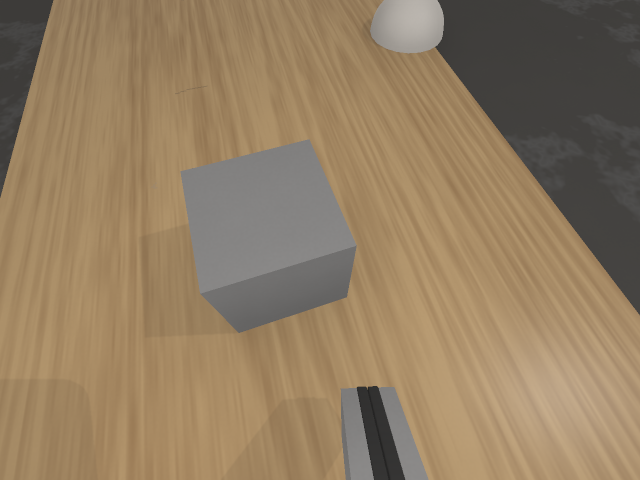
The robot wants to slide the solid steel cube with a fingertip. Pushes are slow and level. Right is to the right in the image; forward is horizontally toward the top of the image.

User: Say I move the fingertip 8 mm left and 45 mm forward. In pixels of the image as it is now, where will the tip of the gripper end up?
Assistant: (330, 238)

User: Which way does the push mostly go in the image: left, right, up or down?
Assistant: up

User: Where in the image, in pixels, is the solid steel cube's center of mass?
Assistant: (272, 240)

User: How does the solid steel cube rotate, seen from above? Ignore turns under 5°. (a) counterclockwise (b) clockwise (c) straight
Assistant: a
